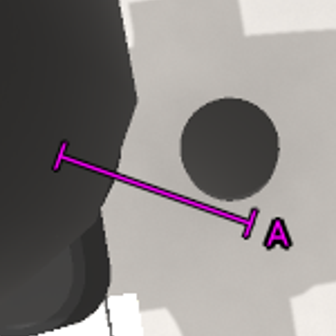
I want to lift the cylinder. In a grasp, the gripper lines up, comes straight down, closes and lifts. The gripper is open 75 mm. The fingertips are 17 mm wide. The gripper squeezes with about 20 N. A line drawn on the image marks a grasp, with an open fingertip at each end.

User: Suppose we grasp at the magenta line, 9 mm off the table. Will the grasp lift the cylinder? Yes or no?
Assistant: No
